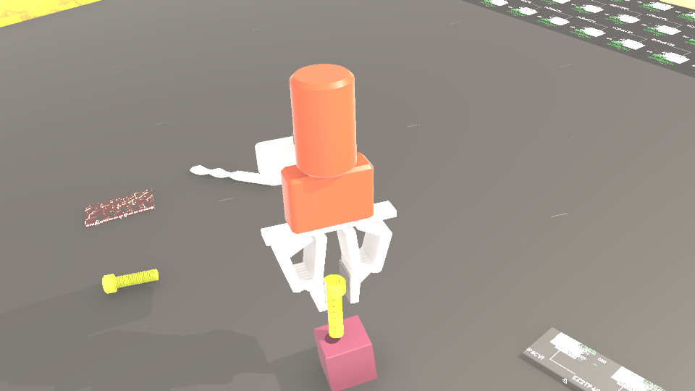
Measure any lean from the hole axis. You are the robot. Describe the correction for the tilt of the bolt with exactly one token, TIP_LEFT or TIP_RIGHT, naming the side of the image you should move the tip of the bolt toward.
TIP_RIGHT
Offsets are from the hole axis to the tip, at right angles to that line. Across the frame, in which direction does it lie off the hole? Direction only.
right
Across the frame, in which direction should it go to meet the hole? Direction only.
left
